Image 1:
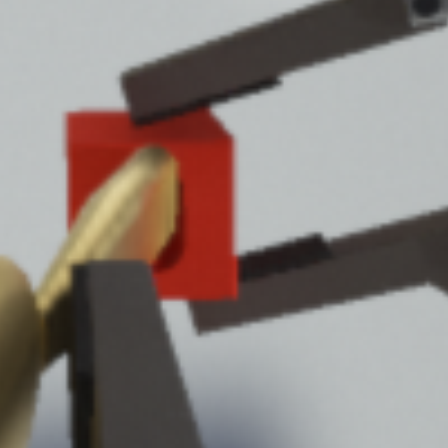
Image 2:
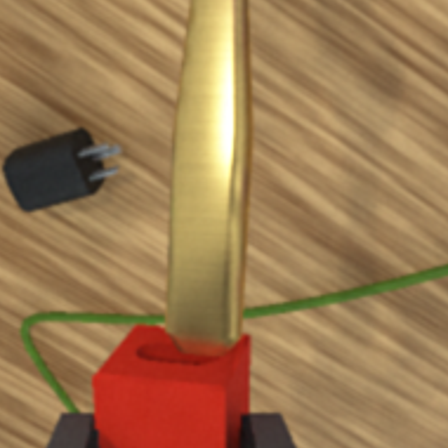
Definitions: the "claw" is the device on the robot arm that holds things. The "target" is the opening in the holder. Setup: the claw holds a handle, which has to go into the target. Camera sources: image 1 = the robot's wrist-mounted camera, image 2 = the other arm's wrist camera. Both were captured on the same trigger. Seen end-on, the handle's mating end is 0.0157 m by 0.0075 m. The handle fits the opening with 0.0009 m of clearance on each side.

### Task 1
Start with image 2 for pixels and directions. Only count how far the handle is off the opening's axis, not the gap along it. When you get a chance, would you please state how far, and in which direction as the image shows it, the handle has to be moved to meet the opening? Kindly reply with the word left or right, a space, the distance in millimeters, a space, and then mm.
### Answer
left 5 mm

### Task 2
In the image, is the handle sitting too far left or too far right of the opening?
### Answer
Right

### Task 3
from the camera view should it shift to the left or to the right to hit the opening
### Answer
to the left

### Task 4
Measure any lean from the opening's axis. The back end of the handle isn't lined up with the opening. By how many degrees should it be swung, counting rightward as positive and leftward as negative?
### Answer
-3°

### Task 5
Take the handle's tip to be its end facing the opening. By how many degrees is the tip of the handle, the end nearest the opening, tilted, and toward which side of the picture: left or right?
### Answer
3° to the left

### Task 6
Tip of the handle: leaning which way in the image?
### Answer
Left

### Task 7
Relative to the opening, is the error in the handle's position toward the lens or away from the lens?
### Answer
Toward the lens

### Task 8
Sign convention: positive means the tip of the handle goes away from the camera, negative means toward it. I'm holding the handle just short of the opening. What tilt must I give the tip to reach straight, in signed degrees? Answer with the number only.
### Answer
13
